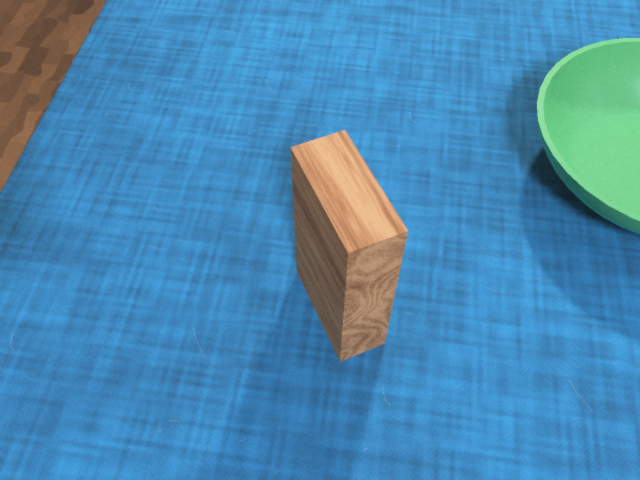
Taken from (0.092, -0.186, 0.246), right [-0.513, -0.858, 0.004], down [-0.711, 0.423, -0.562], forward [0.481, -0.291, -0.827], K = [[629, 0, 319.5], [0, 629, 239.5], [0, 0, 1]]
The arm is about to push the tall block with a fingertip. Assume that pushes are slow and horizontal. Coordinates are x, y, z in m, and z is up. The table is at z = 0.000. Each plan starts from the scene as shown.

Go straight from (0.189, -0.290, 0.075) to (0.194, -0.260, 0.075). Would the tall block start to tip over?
Yes.

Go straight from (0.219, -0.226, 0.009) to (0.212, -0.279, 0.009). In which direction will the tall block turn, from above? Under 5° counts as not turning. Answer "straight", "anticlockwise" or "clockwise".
clockwise

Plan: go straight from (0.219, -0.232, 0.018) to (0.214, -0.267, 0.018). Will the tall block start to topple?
No
